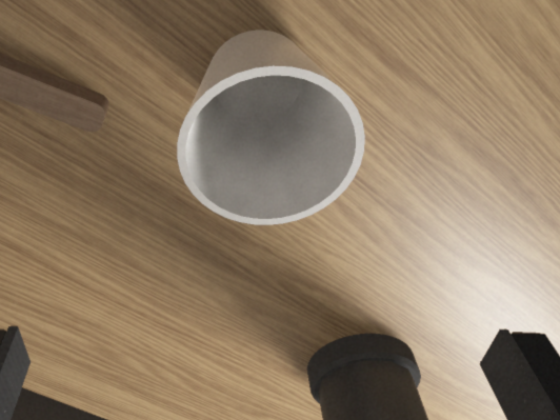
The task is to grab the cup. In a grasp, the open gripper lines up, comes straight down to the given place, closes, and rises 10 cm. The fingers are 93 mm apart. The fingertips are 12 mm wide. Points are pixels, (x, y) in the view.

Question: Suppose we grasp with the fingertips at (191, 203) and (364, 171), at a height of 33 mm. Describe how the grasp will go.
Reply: The fingers miss it, and close on air.
